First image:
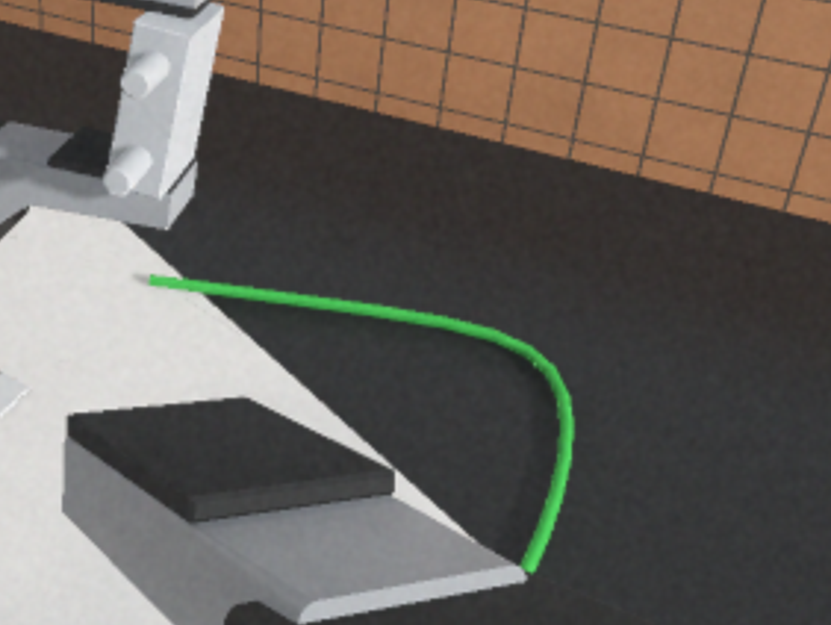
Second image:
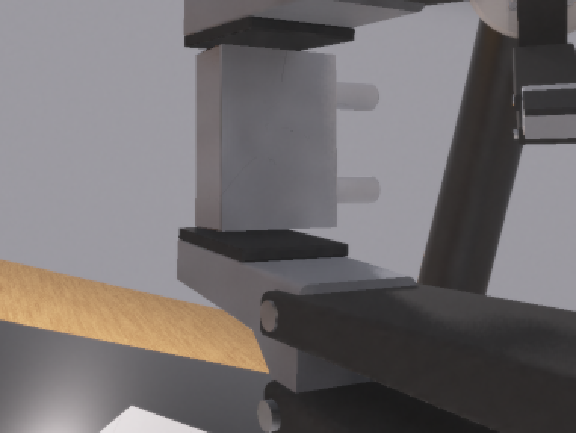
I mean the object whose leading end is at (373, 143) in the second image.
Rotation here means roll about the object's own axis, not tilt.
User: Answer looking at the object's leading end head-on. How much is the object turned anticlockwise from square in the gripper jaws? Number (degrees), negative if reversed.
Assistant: -4
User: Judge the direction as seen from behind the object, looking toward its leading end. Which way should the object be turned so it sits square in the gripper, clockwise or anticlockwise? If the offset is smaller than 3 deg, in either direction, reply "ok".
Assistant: Clockwise
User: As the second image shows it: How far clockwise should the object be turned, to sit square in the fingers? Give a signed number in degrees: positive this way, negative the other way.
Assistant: 4
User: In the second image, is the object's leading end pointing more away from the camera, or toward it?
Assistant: Away
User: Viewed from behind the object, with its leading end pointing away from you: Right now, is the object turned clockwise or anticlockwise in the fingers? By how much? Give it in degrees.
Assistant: Anticlockwise, 4 deg
